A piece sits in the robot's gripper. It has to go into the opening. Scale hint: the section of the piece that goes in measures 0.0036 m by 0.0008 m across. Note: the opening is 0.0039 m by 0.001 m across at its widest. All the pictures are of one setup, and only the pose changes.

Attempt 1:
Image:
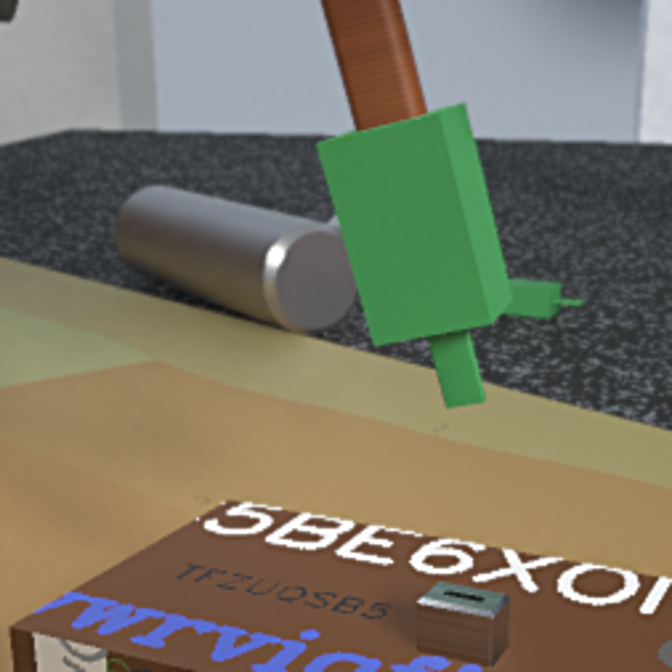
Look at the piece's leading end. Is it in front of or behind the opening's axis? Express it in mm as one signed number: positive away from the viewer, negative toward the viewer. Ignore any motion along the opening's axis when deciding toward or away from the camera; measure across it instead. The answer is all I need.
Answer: -1.4
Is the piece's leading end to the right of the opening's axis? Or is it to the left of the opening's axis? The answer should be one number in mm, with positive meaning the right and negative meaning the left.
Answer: -0.2
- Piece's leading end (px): (466, 404)
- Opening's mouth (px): (464, 596)
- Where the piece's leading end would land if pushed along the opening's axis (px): (461, 602)

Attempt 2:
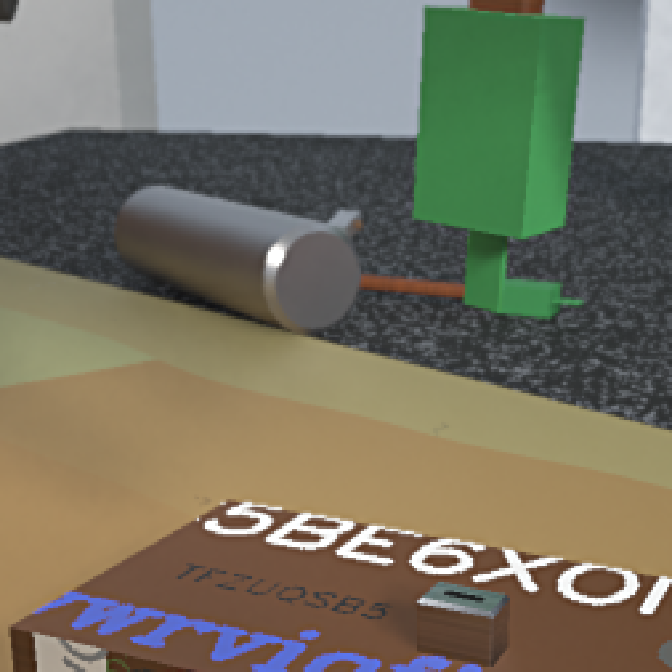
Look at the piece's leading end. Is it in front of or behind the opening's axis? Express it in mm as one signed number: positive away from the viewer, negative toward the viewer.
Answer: 2.6
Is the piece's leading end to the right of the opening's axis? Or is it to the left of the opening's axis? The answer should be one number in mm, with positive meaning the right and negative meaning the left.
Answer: 1.0
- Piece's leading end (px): (482, 307)
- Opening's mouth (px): (464, 596)
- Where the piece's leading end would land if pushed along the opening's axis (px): (475, 584)
